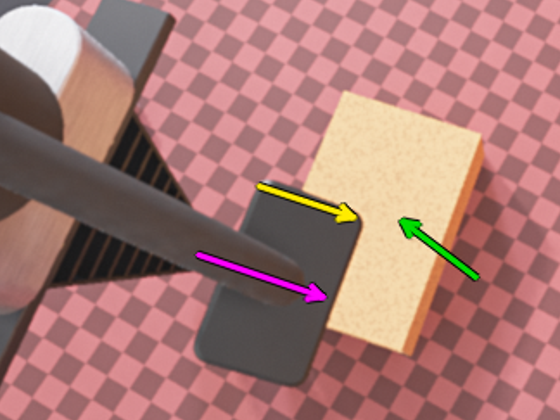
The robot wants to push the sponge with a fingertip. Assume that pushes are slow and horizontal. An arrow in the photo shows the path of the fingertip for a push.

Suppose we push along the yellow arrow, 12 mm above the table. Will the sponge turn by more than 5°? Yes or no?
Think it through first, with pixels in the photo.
The push goes from (259, 186) to (353, 217).
In the photo, it goes mostly right.
The center of mass is at (377, 223).
The push's line passes through the center of mass.
Pushing right, through the center of mass, slides it with almost no turn.
Answer: No
